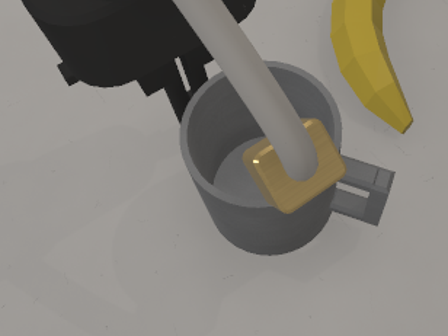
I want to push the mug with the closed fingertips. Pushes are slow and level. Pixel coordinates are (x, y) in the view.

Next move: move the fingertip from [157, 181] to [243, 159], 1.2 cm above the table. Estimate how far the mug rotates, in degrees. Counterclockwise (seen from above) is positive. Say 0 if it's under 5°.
-35

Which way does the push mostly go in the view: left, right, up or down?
right
